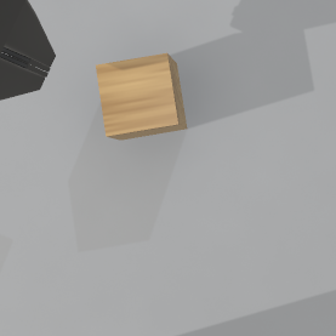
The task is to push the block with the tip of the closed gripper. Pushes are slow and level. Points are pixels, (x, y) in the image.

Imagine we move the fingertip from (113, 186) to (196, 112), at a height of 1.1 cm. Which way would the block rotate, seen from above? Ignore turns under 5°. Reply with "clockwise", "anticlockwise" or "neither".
anticlockwise
